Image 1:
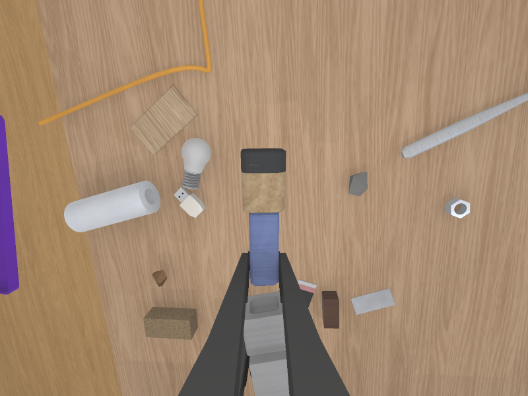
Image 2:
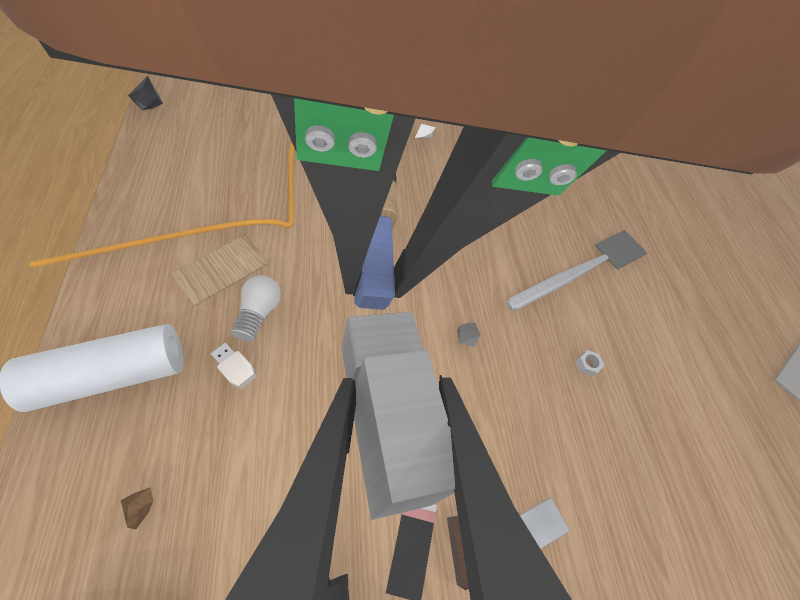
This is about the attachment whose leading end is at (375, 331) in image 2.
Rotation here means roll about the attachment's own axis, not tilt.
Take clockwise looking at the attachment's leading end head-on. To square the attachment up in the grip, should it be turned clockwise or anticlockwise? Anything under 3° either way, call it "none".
Clockwise
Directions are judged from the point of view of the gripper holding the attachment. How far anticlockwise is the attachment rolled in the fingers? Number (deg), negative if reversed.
-12
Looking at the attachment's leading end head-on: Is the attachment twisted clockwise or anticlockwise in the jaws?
Anticlockwise
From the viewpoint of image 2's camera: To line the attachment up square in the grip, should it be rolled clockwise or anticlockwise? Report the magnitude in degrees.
12° anticlockwise
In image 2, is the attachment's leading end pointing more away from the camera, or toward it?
Away
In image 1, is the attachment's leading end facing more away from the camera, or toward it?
Toward
